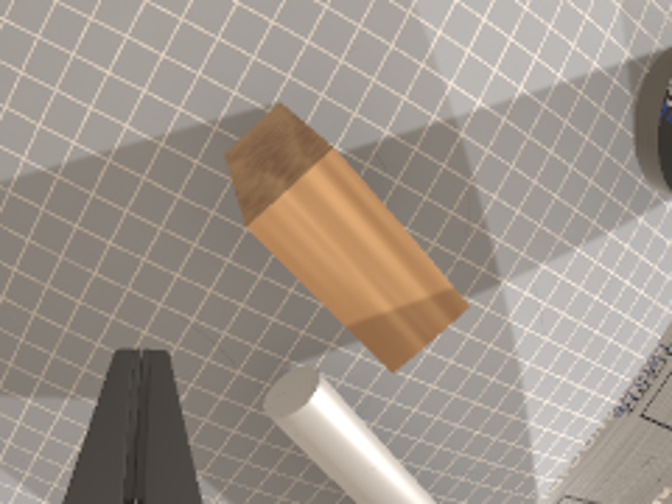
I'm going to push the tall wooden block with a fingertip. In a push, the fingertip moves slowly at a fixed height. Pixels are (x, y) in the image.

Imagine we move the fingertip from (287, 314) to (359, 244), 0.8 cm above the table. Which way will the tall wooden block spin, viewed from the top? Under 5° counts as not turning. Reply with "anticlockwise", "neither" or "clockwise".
anticlockwise
